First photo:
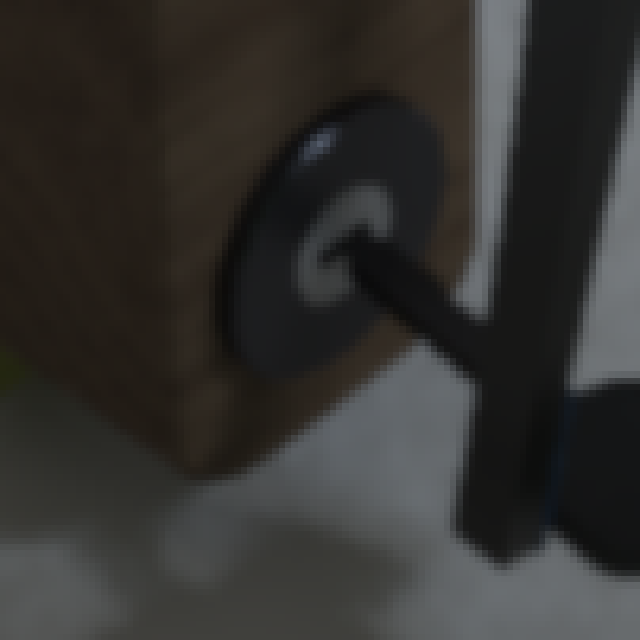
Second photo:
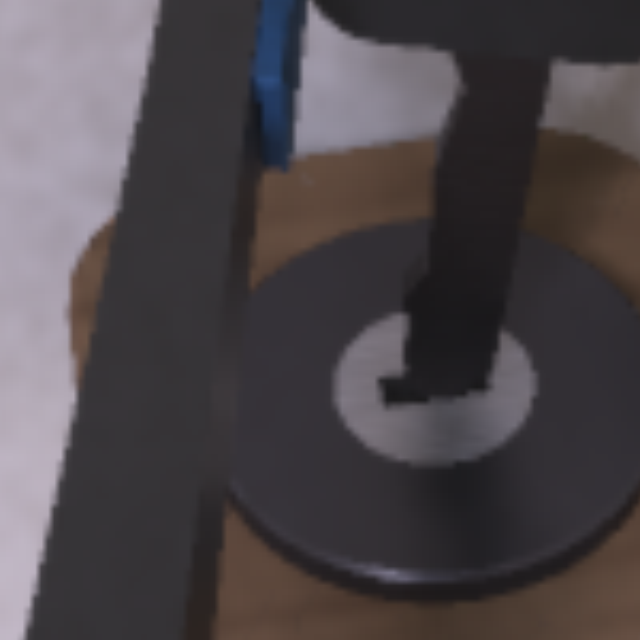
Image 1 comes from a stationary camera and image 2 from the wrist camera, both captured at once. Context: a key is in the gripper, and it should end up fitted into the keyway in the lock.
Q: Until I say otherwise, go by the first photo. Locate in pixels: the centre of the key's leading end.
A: (353, 241)
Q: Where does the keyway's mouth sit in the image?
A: (343, 244)
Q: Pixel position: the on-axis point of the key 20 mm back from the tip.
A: (492, 358)
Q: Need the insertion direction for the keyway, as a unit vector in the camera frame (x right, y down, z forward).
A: [-0.72, -0.45, 0.53]
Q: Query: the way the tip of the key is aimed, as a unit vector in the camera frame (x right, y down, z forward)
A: [-0.63, -0.51, 0.59]
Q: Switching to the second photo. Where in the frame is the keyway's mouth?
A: (434, 384)
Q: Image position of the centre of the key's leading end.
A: (435, 385)
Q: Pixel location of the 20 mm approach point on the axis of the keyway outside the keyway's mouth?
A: (426, 162)
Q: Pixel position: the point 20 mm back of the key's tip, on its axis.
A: (473, 155)
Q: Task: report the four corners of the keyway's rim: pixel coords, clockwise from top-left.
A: (376, 377), (484, 360), (492, 391), (383, 409)
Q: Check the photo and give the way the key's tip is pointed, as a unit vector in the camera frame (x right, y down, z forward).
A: [-0.13, 0.77, 0.62]
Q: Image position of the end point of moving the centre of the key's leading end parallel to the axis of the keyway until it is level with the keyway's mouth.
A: (436, 397)
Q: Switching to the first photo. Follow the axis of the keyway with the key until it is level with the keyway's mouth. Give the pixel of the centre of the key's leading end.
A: (343, 235)
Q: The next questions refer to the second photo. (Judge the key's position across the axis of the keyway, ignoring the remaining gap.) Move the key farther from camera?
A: Yes
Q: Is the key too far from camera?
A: No
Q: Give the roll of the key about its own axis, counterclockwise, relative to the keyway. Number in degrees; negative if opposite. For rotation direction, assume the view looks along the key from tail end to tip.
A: -12
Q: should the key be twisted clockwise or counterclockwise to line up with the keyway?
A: counterclockwise
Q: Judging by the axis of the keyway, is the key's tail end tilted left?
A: no
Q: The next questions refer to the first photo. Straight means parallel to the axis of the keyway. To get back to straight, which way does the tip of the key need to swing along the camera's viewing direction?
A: Toward the camera
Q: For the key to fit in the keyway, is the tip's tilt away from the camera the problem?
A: Yes
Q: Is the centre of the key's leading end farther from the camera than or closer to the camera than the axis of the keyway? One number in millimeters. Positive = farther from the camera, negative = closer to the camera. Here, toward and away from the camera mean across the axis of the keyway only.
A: -1
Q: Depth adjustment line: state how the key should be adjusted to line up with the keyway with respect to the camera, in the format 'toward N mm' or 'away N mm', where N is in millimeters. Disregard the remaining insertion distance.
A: away 1 mm
